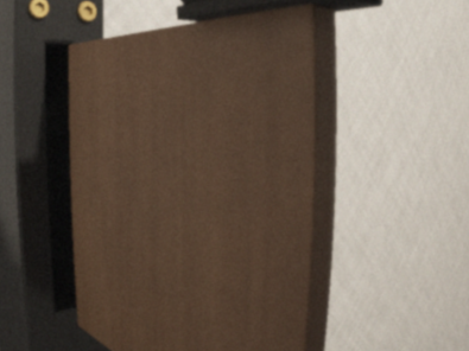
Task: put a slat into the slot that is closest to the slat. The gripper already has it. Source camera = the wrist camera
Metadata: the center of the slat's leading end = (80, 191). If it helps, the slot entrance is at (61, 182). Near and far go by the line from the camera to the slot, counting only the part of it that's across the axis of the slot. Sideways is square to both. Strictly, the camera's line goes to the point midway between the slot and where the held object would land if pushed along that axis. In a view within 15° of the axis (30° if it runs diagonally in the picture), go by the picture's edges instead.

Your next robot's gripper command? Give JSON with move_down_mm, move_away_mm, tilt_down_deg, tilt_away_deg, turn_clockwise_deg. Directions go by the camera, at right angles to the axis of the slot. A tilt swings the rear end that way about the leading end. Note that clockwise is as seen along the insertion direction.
{"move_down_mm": -0.5, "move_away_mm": 0.1, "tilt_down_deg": 0, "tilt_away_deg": 0, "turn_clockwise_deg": 0}
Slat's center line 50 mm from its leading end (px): (245, 243)
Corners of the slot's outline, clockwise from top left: (46, 42), (72, 43), (80, 307), (56, 313)
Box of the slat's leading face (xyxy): [68, 45, 95, 324]
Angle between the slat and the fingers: 0°
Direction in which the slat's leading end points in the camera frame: [-0.60, -0.01, 0.80]

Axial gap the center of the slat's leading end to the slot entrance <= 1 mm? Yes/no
No
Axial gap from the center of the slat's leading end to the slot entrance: 10.2 mm
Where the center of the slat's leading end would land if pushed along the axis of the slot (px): (60, 184)
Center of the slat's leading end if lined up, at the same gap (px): (81, 189)
